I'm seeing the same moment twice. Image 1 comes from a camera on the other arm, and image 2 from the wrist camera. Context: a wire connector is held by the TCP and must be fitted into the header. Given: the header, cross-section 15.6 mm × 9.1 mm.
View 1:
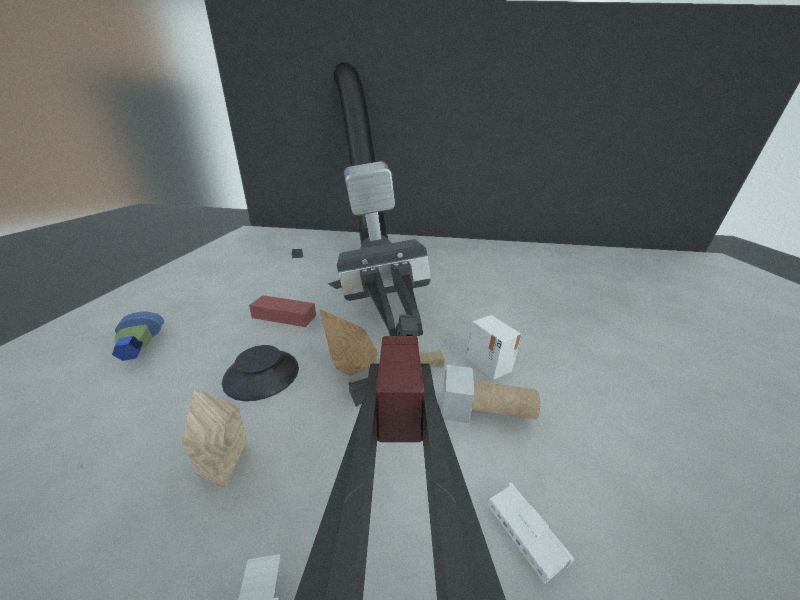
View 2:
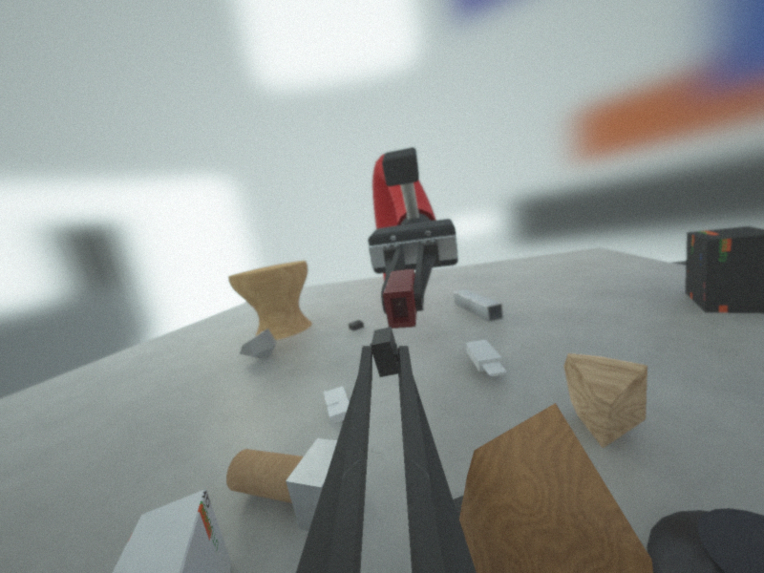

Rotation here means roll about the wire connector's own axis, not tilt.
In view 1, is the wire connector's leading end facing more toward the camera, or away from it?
toward

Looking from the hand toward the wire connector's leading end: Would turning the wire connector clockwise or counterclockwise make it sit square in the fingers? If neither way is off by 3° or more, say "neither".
clockwise

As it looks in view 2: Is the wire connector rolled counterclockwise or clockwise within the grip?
counterclockwise

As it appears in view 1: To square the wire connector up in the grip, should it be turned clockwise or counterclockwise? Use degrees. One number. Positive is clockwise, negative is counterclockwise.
-15

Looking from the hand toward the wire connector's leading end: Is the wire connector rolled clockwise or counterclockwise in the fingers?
counterclockwise
